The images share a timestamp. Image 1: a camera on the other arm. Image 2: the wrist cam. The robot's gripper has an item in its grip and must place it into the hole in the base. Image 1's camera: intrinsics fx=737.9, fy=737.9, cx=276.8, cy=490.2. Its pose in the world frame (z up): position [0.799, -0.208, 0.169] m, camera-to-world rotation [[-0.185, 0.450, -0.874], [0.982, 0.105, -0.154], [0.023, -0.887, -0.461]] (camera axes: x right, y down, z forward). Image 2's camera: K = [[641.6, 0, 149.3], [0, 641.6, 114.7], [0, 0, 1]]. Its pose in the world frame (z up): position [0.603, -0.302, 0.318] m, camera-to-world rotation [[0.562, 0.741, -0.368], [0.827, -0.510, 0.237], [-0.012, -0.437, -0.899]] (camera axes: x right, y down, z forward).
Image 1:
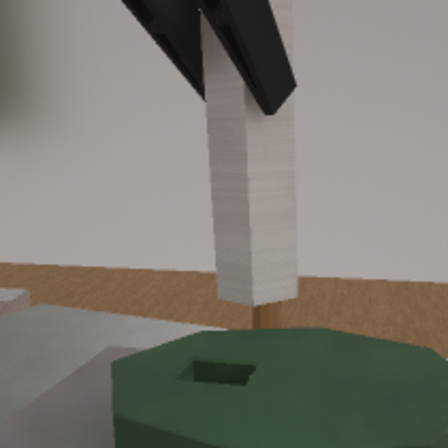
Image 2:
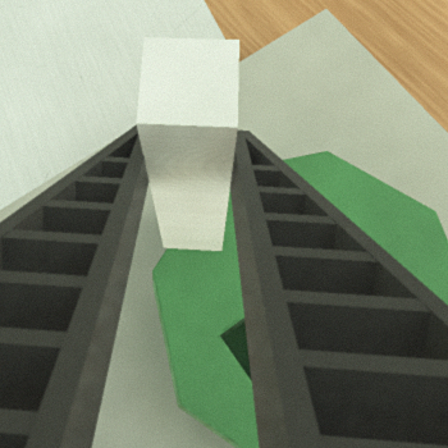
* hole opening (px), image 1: (216,370)
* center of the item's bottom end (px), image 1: (257,297)
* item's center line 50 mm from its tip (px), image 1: (250,128)
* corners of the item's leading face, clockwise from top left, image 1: (217,298), (261,290), (297,297), (253,306)
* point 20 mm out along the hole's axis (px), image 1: (215,299)
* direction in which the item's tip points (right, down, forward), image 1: [0.03, 0.90, 0.43]
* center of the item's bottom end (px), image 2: (193,221)
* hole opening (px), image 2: (263,343)
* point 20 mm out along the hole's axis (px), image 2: (274,335)
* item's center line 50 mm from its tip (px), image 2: (192,168)
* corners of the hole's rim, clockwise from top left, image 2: (219,335), (268,299), (308,352), (258,391)
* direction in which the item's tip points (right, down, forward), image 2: [0.07, 0.42, 0.90]
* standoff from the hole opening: 11.4 mm
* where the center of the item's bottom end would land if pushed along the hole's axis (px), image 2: (192,230)
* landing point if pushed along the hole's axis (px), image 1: (257,331)
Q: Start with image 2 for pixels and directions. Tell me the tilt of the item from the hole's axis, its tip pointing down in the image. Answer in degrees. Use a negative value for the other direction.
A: -0.8
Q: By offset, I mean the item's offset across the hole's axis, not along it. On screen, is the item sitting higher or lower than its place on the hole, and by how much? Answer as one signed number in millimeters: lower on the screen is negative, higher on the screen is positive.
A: +36.9 mm
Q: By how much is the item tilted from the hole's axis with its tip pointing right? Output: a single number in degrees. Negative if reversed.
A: 3.4
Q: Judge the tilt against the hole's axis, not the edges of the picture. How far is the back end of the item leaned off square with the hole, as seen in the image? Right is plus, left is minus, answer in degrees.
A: -3.4°
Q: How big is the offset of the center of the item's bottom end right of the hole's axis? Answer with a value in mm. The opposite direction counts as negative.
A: -21.7
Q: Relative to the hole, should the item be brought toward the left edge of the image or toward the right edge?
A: It should be brought toward the right edge.
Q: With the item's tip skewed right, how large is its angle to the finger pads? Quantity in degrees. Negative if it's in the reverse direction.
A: 1.9
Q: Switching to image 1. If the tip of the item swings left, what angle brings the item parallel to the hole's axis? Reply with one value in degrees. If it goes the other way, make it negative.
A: 2.9
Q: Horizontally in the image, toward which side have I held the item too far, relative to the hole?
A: The right.
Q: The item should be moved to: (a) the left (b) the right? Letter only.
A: a
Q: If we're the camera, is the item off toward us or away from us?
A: away from us
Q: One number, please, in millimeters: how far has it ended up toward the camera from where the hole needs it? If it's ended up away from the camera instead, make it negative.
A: -40.9 mm
